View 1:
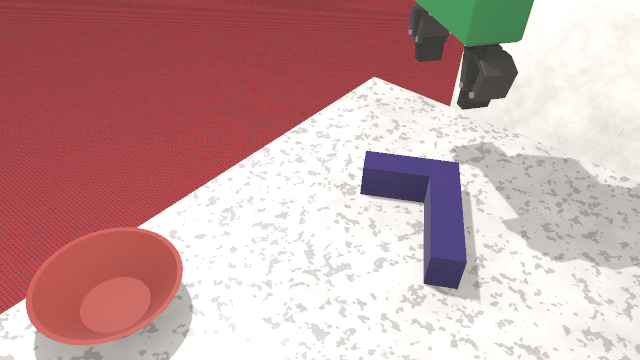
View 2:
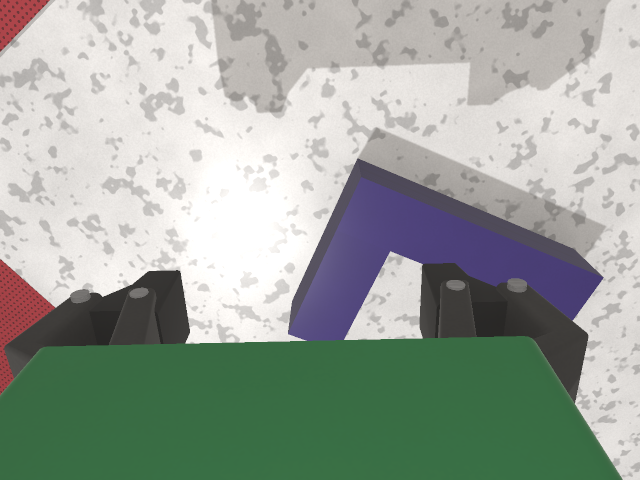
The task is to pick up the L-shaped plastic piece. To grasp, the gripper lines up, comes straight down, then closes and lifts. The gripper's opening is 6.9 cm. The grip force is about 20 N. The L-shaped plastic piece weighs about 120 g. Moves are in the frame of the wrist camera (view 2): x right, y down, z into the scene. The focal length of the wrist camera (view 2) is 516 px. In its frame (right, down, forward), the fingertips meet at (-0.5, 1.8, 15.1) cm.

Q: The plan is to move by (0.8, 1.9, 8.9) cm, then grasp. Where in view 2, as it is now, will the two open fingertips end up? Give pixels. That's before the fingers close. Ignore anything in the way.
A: (253, 320) and (401, 316)

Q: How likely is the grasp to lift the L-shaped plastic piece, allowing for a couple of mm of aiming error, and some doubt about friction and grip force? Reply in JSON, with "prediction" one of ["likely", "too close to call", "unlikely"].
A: {"prediction": "likely"}
